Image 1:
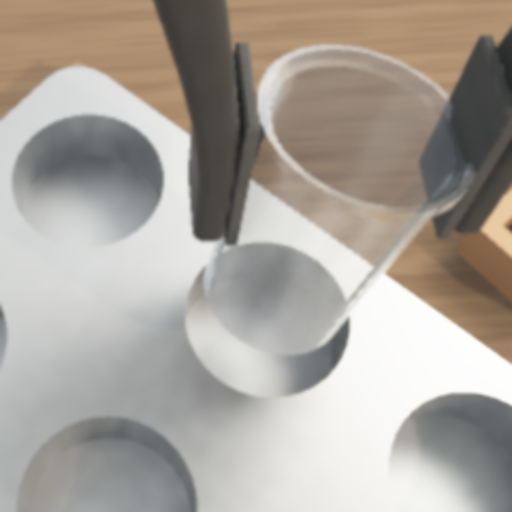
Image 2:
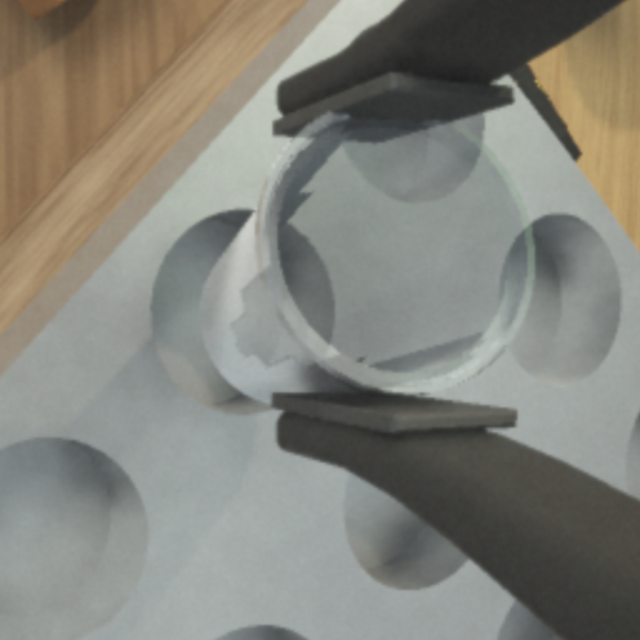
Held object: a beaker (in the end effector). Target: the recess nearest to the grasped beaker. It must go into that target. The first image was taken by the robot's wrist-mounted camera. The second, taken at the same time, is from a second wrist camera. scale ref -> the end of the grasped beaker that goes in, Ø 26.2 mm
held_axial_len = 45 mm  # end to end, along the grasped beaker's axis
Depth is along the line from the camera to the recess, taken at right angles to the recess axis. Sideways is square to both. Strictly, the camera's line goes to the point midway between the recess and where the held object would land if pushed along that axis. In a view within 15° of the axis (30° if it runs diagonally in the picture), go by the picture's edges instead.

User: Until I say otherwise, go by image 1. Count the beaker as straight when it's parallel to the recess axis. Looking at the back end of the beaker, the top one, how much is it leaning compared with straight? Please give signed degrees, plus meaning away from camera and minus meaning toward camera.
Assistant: +15°
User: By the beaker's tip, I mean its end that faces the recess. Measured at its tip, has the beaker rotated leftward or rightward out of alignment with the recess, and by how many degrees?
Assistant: Leftward, 5°
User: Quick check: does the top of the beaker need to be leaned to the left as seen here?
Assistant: Yes.
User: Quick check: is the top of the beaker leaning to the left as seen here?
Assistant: No.
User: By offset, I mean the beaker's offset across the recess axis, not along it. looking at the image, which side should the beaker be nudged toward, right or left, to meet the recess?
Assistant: right
